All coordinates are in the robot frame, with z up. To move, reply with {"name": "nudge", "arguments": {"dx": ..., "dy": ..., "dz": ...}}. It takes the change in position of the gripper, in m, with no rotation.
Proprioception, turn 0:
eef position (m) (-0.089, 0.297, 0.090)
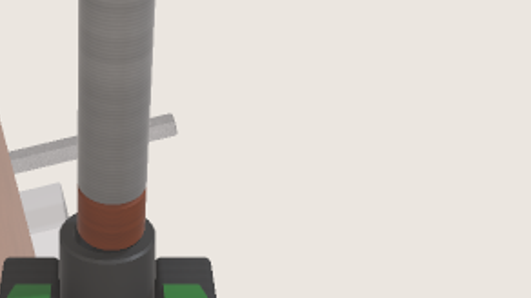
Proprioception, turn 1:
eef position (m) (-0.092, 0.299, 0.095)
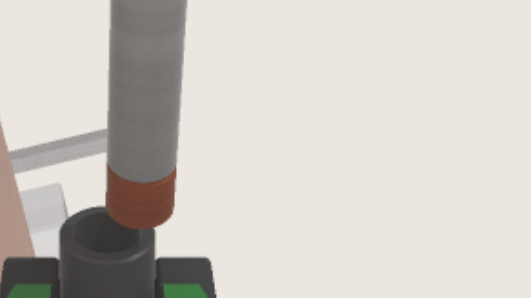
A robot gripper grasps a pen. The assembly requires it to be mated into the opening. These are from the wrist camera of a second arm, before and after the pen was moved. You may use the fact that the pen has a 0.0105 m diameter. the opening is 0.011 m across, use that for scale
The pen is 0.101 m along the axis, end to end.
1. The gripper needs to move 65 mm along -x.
{"name": "nudge", "arguments": {"dx": -0.065, "dy": 0.000, "dz": 0.000}}
